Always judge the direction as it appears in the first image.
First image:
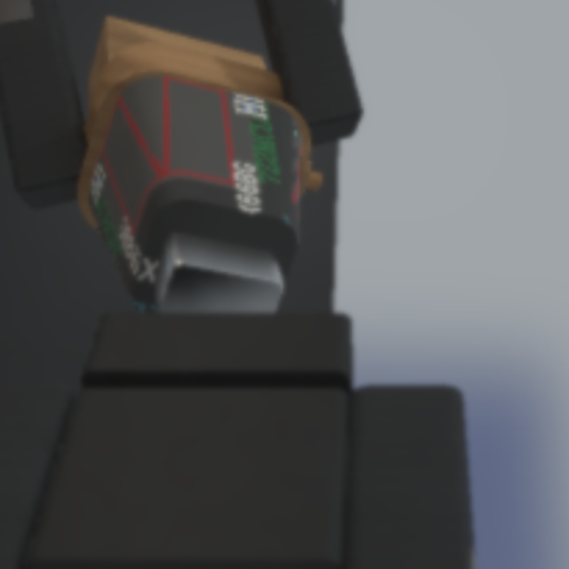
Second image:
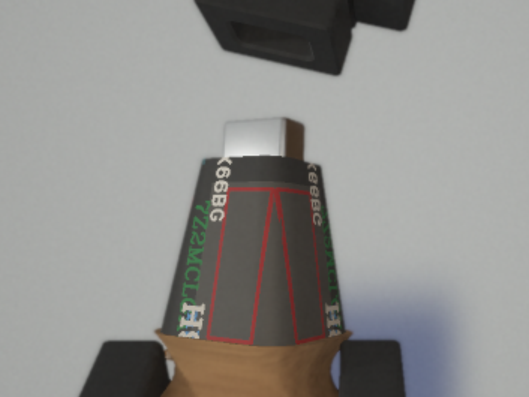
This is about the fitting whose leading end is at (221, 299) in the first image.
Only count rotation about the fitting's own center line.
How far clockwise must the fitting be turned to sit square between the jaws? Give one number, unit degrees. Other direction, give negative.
-27
